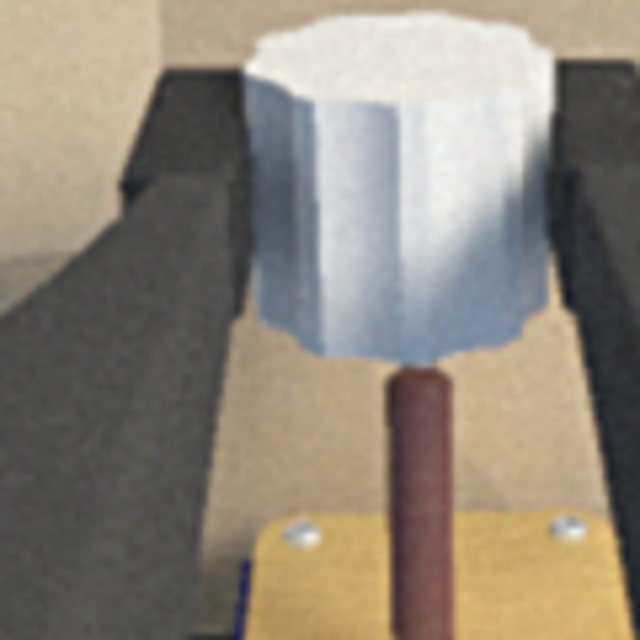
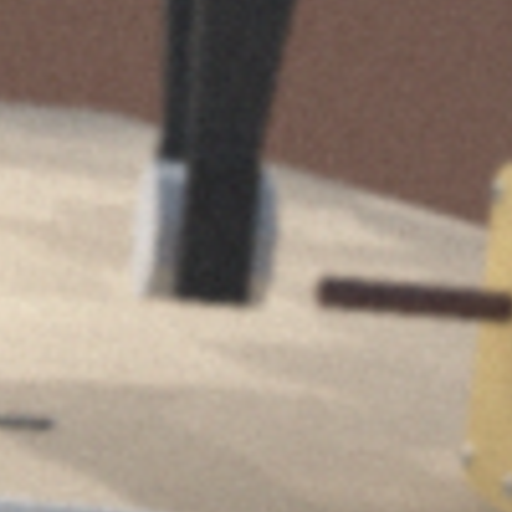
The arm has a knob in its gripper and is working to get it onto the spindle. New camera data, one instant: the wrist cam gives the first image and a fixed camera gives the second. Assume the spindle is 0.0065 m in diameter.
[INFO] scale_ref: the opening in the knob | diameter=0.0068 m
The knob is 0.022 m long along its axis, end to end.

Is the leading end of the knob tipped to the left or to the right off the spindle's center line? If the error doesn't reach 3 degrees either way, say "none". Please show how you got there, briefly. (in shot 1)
Leading end at (402,301)
20 mm back along its center line: (398,82)
If it were straight, that would be at (398,82)
The difference has a component of 0.0 px to the left
At about 12.01 px/mm, that's 0.0 / 12.01 = 0.0 mm
Its rear end leans asin(0.0 / 20) = 0° that way
So: none
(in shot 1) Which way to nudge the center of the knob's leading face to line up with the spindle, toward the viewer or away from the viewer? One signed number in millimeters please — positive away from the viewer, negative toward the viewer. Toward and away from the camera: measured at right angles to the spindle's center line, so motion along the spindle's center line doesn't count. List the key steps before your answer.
Shot 1: leading end at (402,301), spindle at (418,373)
Shot 2: leading end at (264,241), spindle at (317,291)
Let g be the gap along the axis, d the offset away from shot 1's camera, and s the offset to the right in shot 1
s ≈ -1.4 mm
In shot 1 it looks 6.2 mm out along the axis: 0.89 g + 0.45 d = 6.2
In shot 2 it looks -8.2 mm across the axis (down is positive): 0.99 d - 0.11 s = -8.2
Solving: g = 11.2 mm, d = -8.4 mm
So: +8.4
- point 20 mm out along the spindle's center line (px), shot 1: (415,173)
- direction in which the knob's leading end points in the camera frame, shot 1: [0.01, 0.94, 0.35]
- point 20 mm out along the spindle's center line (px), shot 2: (211,282)
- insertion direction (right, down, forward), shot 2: [0.99, 0.08, 0.11]
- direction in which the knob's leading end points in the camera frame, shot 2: [0.99, 0.08, 0.11]
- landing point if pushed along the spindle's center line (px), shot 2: (324,247)
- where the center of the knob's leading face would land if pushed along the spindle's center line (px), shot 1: (404,415)
